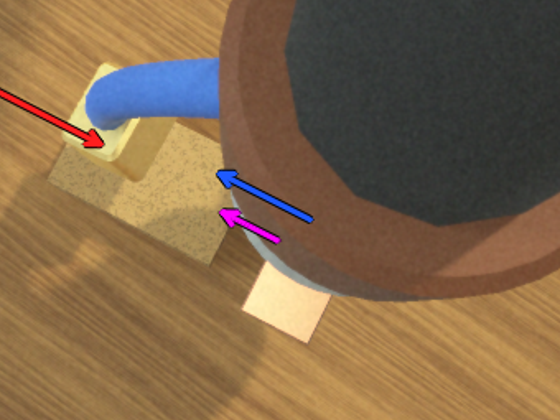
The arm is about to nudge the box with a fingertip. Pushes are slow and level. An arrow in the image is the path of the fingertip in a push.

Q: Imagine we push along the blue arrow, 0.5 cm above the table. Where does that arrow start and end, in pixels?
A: From [310, 219] to [219, 173]

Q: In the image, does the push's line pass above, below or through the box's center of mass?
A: Above it

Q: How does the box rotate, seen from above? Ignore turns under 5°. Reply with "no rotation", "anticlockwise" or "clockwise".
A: anticlockwise
